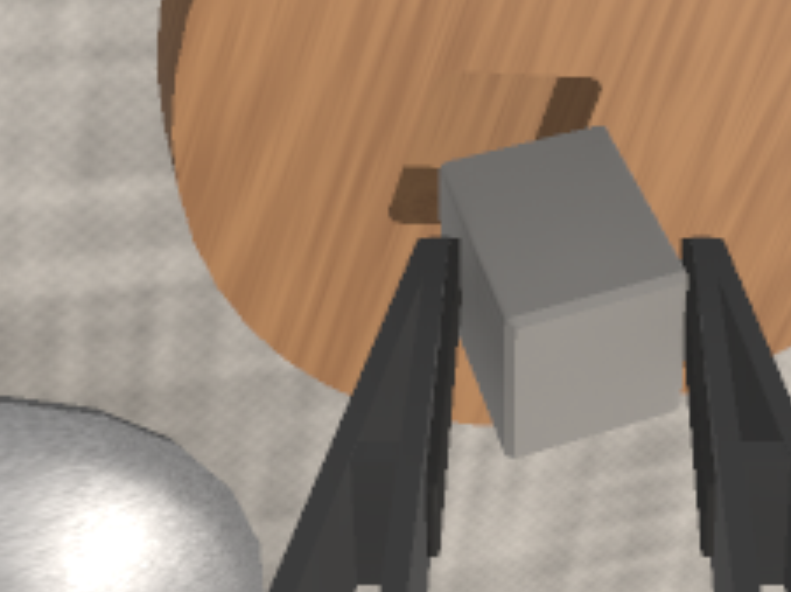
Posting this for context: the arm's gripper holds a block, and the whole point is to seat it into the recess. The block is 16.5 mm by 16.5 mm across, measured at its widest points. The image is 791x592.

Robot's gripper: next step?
Roll the block 18° clockwise, as seen from its tail end. Then guide it straight in.
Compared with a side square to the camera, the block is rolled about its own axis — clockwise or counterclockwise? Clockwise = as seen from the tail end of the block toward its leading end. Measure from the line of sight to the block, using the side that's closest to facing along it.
Clockwise
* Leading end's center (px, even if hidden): [521, 205]
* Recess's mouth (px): [495, 150]
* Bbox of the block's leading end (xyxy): [444, 126, 597, 284]
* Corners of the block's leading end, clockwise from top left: [444, 162], [597, 126], [593, 246], [446, 284]
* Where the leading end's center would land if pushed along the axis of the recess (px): [495, 150]
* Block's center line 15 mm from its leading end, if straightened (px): [576, 322]
